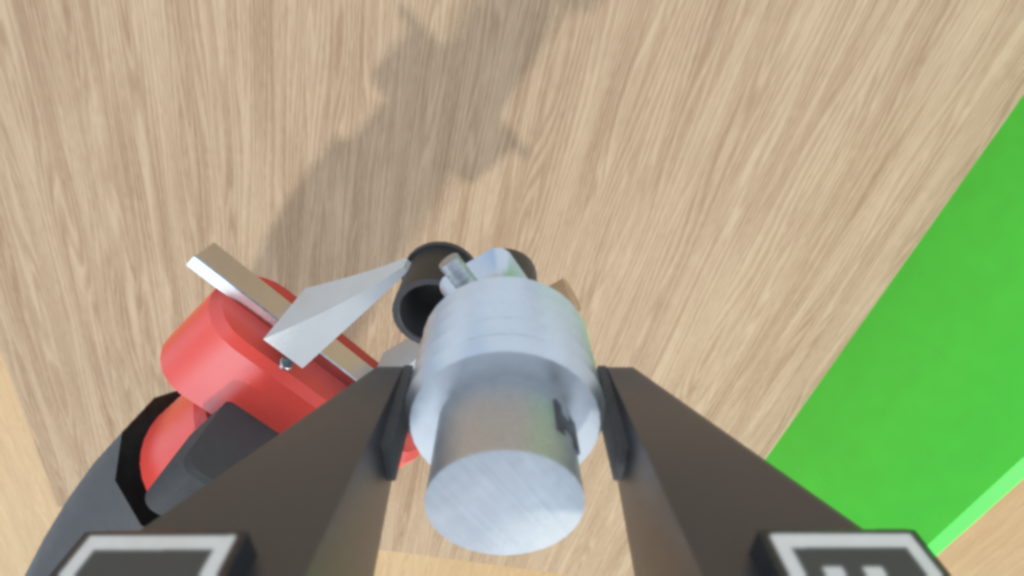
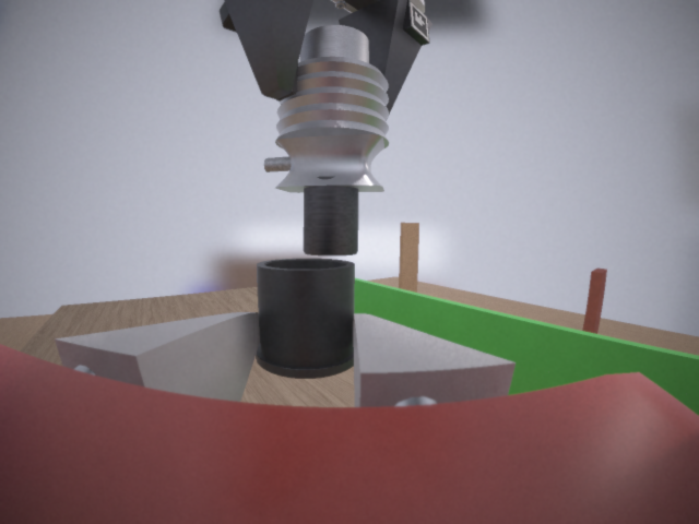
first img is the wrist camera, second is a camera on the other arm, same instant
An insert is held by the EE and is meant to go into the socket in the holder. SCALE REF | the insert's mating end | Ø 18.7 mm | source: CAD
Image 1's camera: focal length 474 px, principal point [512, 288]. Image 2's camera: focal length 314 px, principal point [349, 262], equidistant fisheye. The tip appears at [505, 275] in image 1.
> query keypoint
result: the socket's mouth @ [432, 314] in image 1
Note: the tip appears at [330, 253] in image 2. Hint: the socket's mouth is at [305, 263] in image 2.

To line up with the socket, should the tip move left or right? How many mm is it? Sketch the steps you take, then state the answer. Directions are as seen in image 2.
Tip at [330, 253], socket at [305, 263]
Gap along the axis ≈ 0.2 mm
Pushed straight in, it lands at [330, 253]
Its miss has a component of 24.6 px right
Scale that way ≈ 3.35 px/mm
Offset = 24.6 / 3.35 = 7.3 mm
=> left, 7.3 mm
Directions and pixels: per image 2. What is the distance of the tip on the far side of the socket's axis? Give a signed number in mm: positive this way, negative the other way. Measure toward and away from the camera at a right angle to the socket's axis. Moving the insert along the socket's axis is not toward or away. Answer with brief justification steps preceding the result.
Image 2: tip at [330, 253], socket at [305, 263]
Image 1: tip at [505, 275], socket at [432, 314]
Let g be the gap along the axis, d the offset away from image 2's camera, and s the offset to the right in image 2
s ≈ 7.3 mm
In image 2 it looks 3.3 mm out along the axis: 0.99 g + 0.12 d - 0.01 s = 3.3
In image 1 it looks -16.6 mm out along the axis: 0.55 g - 0.74 d + 0.38 s = -16.6
Solving: g = 0.2 mm, d = 26.3 mm
=> +26.3
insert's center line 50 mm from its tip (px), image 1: [505, 384]
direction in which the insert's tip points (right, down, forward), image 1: [-0.01, -0.48, 0.87]
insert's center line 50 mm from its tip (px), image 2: [332, 111]
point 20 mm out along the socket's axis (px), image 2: [306, 185]
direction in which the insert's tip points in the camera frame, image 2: [-0.01, 0.99, 0.12]
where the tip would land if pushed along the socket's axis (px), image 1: [505, 275]
